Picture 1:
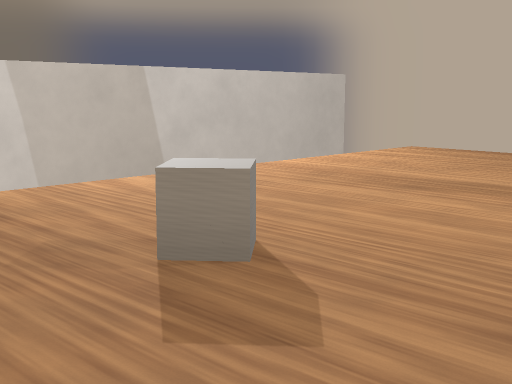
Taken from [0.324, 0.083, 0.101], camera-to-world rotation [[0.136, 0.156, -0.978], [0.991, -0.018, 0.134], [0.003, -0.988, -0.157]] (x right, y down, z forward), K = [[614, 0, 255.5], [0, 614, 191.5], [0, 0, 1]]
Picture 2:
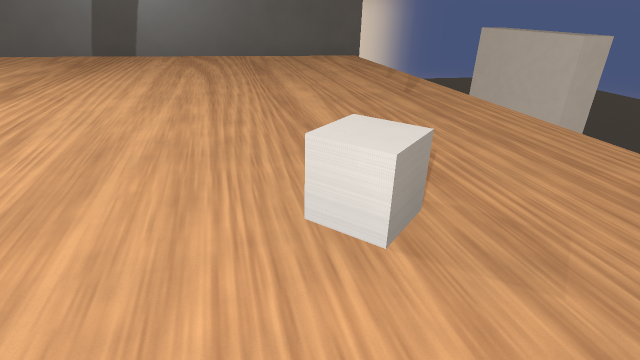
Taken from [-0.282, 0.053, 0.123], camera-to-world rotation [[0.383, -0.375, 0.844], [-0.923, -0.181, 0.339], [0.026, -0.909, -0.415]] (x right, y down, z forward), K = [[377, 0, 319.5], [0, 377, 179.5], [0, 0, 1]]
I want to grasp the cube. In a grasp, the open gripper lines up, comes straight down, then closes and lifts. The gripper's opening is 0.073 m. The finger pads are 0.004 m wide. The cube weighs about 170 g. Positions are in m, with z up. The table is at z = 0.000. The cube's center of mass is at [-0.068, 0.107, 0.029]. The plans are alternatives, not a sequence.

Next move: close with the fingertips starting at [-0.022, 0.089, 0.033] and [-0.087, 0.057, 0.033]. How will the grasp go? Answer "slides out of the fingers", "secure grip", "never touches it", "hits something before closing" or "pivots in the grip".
slides out of the fingers

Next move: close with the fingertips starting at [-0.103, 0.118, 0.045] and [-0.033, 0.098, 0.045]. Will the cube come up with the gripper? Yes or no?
Yes

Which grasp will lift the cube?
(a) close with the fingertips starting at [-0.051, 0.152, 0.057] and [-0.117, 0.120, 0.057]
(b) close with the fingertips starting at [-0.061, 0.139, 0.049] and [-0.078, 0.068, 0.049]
(b)

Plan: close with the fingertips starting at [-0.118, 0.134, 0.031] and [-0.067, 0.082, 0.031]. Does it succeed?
No.
